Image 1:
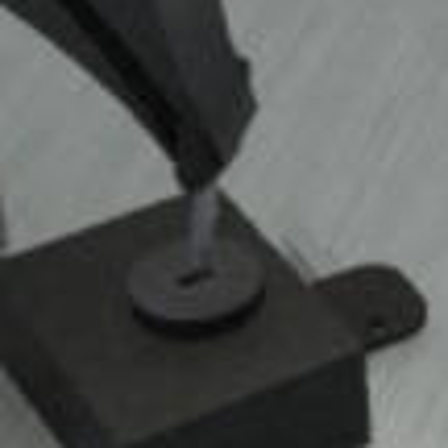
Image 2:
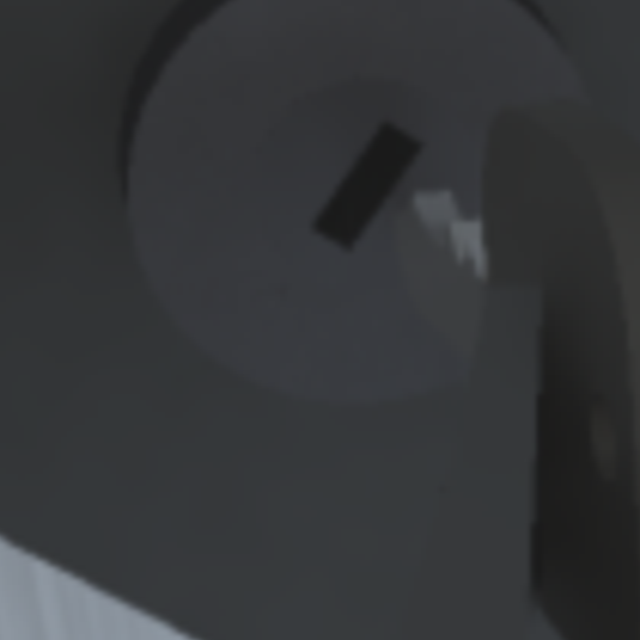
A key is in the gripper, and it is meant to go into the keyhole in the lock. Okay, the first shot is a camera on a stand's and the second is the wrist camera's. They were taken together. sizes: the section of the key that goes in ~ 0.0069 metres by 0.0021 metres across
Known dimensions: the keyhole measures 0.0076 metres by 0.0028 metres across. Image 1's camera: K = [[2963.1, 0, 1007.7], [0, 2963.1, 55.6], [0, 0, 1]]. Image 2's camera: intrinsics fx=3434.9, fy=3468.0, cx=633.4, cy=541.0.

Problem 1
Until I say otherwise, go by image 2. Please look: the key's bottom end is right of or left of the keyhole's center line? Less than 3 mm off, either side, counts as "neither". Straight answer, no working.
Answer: neither
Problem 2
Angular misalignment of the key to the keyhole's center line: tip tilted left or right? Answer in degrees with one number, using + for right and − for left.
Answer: -8
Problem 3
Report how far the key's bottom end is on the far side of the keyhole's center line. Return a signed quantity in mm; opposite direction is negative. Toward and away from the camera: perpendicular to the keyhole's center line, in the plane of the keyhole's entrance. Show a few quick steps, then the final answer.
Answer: Image 2: tip at [413, 228], keyhole at [366, 186]
Image 1: tip at [200, 272], keyhole at [195, 277]
Let g be the gap along the axis, d the offset away from image 2's camera, and s the offset to the right in image 2
s ≈ 1.6 mm
In image 2 it looks 3.1 mm out along the axis: 0.4 g + 0.92 d - 0.01 s = 3.1
In image 1 it looks 1.0 mm out along the axis: 0.78 g - 0.61 d - 0.15 s = 1.0
Solving: g = 3.2 mm, d = 2.0 mm
Answer: 2.0
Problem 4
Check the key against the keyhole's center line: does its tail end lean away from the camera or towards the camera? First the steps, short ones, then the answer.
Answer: Tip at [413, 228]
30 mm back along its center line: [558, 363]
If it were straight, that would be at [506, 468]
The difference has a component of 73.7 px towards the camera
At about 18.51 px/mm, that's 73.7 / 18.51 = 4.0 mm
Its tail end leans asin(4.0 / 30) = 8° that way, so its tip points away from the camera
Answer: towards
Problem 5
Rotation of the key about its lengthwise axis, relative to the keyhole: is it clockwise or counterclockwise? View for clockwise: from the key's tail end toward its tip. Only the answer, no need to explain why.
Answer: counterclockwise
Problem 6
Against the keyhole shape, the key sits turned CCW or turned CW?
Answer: CCW
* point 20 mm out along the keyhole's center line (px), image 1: [186, 200]
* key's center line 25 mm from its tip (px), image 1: [209, 166]
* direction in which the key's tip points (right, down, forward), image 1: [-0.20, 0.88, 0.44]
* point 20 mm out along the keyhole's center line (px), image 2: [421, 332]
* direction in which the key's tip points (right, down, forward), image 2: [-0.29, -0.30, 0.91]
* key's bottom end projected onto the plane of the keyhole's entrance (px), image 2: [404, 207]
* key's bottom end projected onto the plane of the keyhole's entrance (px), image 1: [201, 284]
